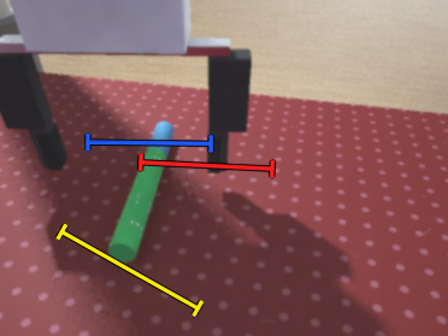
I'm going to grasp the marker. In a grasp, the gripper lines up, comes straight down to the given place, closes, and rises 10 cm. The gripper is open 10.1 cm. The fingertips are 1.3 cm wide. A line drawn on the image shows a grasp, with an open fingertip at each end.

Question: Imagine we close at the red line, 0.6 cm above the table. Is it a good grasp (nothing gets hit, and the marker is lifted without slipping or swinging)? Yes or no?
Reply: Yes
